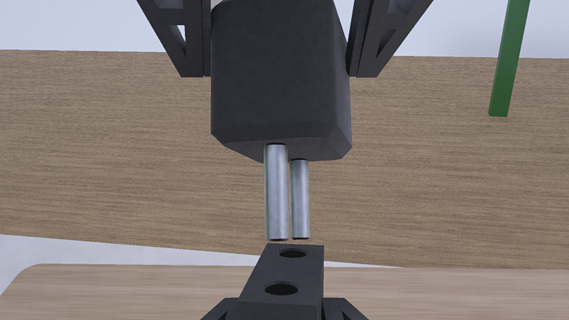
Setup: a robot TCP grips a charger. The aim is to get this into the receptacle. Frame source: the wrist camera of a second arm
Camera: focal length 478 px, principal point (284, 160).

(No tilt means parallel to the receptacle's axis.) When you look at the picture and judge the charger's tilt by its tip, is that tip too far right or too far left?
The tip is too far right.
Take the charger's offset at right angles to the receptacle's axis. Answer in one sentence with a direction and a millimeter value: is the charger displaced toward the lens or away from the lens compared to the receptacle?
It is displaced 4.0 mm away from the lens.
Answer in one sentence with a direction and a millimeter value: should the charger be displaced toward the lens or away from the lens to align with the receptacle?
It should be displaced 4.0 mm toward the lens.
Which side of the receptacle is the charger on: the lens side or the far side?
the far side
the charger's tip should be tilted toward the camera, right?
no
